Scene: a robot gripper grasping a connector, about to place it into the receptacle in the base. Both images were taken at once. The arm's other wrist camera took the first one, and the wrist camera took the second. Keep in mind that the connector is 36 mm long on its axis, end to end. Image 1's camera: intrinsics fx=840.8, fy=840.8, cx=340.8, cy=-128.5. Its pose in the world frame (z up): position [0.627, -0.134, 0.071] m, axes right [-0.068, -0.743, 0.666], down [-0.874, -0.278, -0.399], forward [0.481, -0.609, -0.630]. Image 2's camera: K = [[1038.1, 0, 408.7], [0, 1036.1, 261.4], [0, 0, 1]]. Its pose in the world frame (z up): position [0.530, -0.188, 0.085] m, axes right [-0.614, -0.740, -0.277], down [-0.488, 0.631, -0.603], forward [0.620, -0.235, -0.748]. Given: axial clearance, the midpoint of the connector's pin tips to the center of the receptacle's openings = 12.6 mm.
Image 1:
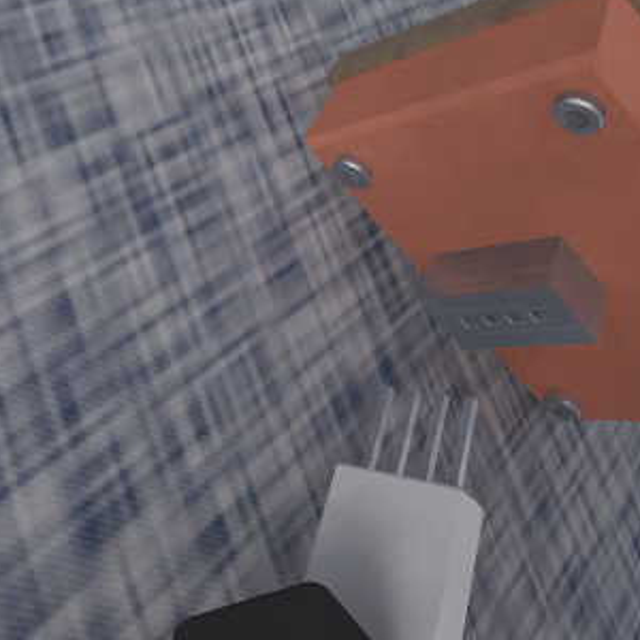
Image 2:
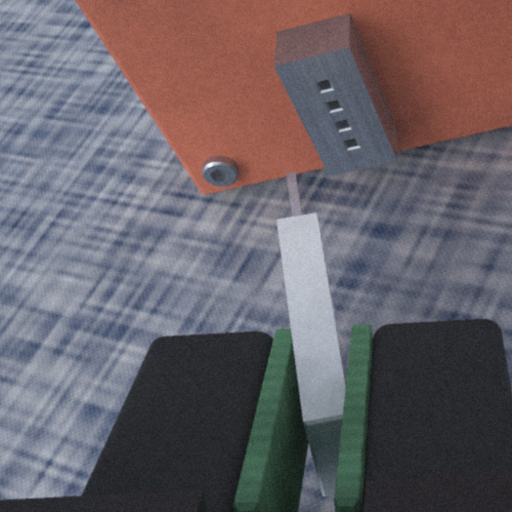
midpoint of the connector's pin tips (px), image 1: (428, 393)
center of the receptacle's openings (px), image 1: (502, 320)
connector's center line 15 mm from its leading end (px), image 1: (390, 561)
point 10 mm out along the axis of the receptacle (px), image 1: (478, 403)
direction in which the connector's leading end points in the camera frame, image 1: [0.32, -0.63, 0.71]
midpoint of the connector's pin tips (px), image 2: (297, 206)
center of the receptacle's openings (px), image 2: (338, 116)
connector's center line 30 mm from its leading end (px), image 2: (328, 410)
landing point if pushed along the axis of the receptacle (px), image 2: (301, 134)
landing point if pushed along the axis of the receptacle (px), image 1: (463, 289)

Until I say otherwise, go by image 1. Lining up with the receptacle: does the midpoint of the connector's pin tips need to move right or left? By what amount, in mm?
right, 5.3 mm

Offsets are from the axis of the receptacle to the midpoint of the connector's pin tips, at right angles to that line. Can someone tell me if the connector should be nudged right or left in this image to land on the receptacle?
It should be nudged right.

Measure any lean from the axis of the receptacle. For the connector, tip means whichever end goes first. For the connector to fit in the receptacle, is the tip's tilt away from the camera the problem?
No

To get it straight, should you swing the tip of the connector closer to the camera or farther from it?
farther

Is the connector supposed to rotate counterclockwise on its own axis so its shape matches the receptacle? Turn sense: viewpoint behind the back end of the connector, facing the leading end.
yes

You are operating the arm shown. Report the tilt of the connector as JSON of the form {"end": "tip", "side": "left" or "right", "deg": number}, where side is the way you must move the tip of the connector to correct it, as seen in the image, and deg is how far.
{"end": "tip", "side": "right", "deg": 5.6}

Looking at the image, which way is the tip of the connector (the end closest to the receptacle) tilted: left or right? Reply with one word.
left

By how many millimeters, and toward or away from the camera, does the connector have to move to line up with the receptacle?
2.7 mm away from the camera.

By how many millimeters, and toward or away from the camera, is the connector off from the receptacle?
2.7 mm toward the camera.
